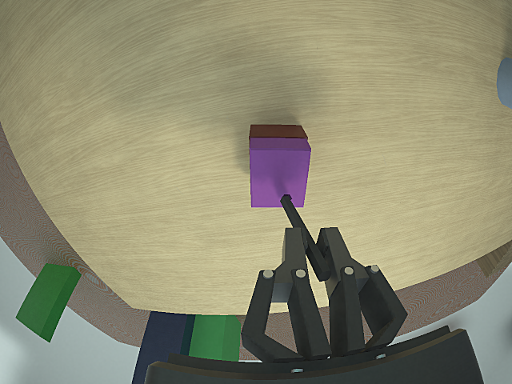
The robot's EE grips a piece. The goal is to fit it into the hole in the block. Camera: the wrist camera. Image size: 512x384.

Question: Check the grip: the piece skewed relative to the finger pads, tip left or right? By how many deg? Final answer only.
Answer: Left, 9°
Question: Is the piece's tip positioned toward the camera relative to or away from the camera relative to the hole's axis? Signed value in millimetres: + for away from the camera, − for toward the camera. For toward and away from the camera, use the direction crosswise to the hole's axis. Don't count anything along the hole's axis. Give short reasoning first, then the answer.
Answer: Tip at (285, 200), hole at (286, 198)
Gap along the axis ≈ 6.7 mm
Pushed straight in, it lands at (284, 195)
Its miss has a component of 3.0 px toward the camera
Scale that way ≈ 0.93 px/mm
Offset = 3.0 / 0.93 = 3.2 mm
Answer: -3.2
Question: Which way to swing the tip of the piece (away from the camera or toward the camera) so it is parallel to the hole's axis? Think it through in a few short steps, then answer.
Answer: Tip at (285, 200)
50 mm back along its center line: (304, 237)
If it were straight, that would be at (291, 246)
The difference has a component of 5.5 px toward the camera
At about 1.01 px/mm, that's 5.5 / 1.01 = 5.4 mm
Its tail end leans asin(5.4 / 50) = 6° that way, so its tip points away from the camera
Answer: Toward
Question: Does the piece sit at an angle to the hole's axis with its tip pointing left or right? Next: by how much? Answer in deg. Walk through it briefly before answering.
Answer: Tip at (285, 200)
50 mm back along its center line: (304, 237)
If it were straight, that would be at (291, 246)
The difference has a component of 14.4 px right
At about 1.54 px/mm, that's 14.4 / 1.54 = 9.4 mm
Its tail end leans asin(9.4 / 50) = 11° that way, so its tip points left
Answer: Left, 11°
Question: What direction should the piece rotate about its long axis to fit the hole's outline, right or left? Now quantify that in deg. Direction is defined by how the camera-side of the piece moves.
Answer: Unclear from this view: somewhere between 21° left and 7° right. A closer look or another angle would help.
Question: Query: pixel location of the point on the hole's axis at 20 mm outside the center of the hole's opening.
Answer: (288, 213)
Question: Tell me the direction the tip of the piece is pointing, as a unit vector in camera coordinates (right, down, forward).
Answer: [-0.14, -0.44, 0.89]
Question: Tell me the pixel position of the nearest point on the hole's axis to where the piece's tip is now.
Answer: (287, 203)
